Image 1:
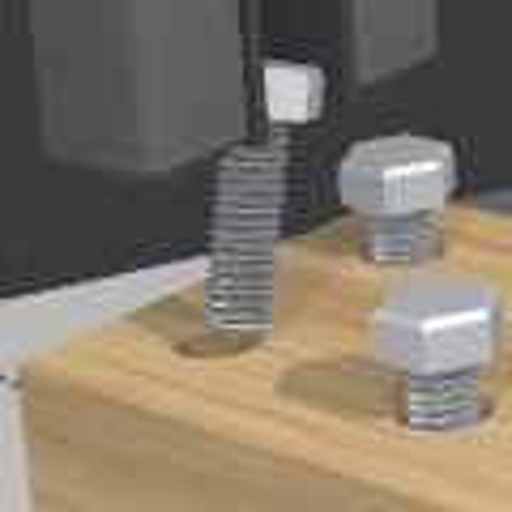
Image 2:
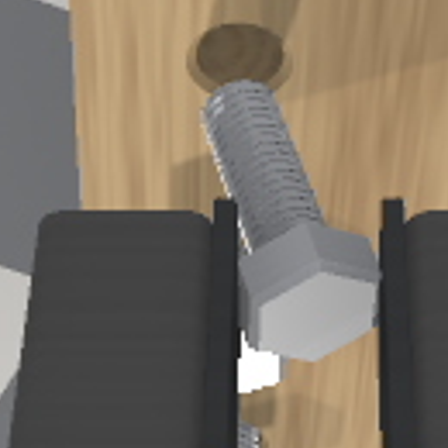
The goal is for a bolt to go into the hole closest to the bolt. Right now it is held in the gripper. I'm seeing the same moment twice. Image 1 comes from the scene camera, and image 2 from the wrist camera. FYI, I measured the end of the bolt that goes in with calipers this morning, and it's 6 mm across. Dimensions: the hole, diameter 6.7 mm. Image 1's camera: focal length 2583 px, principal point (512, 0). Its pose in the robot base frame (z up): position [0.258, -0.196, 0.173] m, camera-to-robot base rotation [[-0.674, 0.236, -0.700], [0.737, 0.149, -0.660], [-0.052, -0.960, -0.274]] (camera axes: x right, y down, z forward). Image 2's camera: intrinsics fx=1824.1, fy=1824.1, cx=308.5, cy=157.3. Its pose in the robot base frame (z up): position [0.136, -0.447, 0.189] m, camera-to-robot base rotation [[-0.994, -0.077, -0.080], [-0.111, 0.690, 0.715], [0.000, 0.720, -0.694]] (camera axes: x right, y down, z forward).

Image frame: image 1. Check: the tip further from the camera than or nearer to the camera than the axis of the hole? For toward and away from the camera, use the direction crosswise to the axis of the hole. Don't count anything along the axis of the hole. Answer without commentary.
nearer
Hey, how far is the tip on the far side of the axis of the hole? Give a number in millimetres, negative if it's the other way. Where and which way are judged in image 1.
-2.1
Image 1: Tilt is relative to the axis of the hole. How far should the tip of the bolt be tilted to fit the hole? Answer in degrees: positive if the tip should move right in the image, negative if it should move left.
+11°
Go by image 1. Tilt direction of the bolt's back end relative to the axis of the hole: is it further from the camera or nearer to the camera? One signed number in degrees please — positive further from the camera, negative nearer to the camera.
12
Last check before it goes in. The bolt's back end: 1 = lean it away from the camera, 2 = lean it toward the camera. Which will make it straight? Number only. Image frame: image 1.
2
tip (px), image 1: (236, 324)
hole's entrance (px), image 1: (215, 339)
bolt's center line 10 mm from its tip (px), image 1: (248, 204)
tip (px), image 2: (237, 107)
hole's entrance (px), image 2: (239, 62)
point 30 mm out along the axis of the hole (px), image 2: (227, 380)
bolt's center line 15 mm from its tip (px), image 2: (290, 247)
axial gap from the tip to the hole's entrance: 2.0 mm
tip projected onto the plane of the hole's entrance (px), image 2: (237, 89)
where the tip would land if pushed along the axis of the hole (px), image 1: (238, 346)
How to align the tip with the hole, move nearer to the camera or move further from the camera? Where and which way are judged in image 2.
nearer
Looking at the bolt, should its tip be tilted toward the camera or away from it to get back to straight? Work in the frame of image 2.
toward
